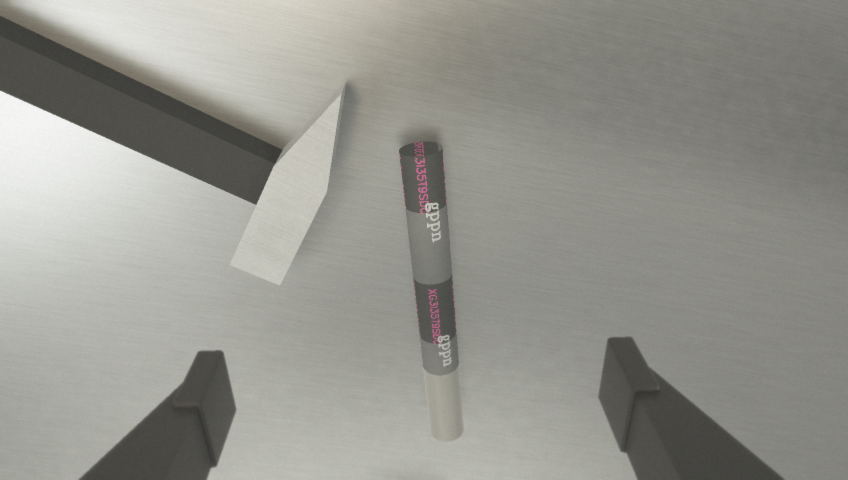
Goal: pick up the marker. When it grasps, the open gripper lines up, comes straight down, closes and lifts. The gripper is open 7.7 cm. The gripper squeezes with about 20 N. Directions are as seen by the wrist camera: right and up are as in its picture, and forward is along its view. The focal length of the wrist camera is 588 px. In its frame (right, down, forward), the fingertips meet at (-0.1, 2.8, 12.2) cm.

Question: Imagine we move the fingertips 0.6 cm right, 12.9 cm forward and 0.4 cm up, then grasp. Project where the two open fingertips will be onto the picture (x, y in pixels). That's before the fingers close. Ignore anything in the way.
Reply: (344, 298) and (524, 292)

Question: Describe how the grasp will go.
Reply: It's held firmly, and lifts cleanly.
